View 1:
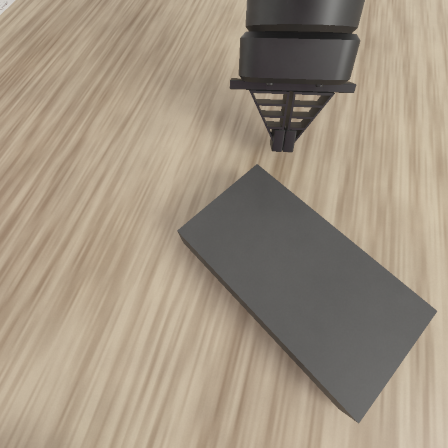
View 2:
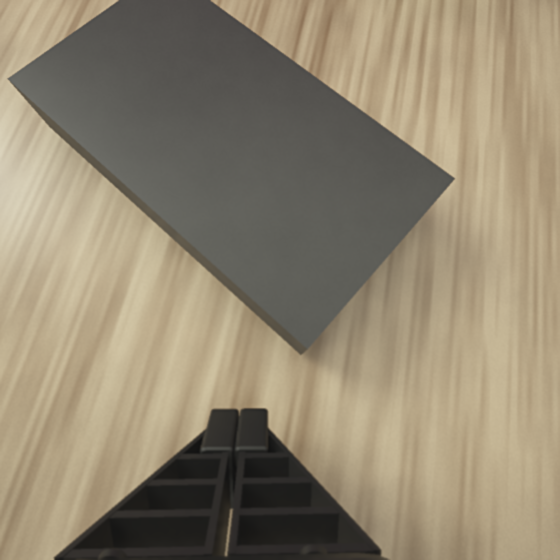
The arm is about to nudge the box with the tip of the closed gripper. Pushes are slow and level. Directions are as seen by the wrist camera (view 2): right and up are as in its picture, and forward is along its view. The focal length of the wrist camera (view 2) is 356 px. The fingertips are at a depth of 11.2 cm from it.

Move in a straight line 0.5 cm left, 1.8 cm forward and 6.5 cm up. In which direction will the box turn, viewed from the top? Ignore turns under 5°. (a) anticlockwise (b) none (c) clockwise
a

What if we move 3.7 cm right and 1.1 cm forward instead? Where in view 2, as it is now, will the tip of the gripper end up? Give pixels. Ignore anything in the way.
[350, 422]
